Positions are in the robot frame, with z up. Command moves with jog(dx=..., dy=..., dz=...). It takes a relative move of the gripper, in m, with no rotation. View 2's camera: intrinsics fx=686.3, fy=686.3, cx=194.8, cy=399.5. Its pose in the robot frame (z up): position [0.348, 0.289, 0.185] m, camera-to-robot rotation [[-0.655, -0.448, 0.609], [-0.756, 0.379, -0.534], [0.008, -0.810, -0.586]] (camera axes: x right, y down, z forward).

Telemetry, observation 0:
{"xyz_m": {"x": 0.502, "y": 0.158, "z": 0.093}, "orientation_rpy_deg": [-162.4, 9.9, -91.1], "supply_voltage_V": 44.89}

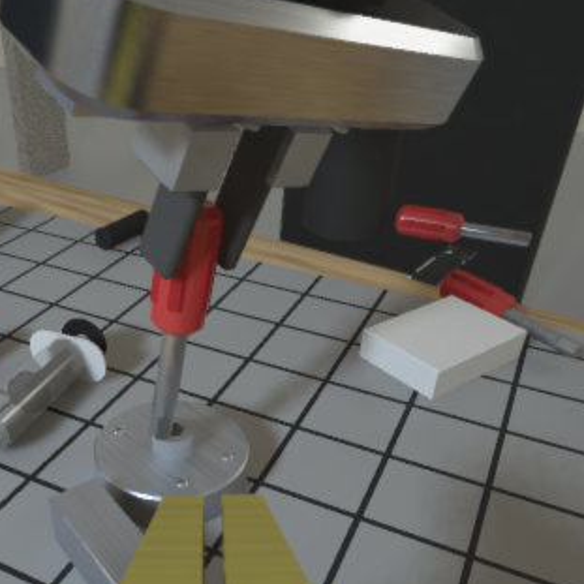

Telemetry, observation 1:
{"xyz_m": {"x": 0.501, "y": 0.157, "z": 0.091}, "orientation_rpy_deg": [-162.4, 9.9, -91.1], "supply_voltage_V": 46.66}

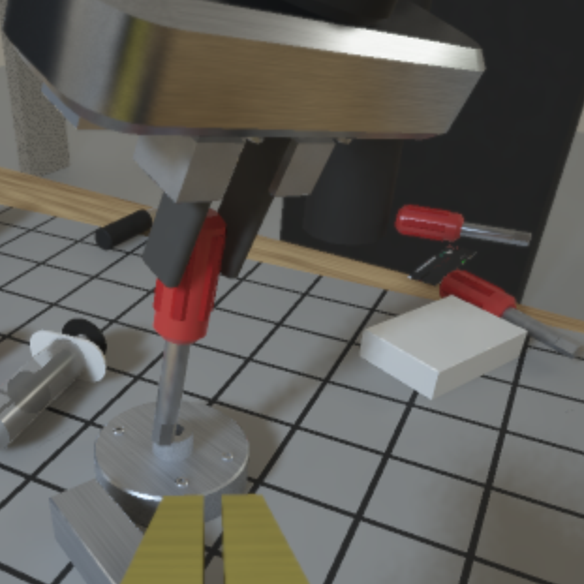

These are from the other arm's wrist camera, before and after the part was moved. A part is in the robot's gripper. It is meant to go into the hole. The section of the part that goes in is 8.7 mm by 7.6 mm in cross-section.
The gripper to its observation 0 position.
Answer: jog(dx=0.001, dy=0.001, dz=0.002)

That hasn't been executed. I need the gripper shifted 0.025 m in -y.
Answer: jog(dx=0.000, dy=-0.025, dz=0.000)
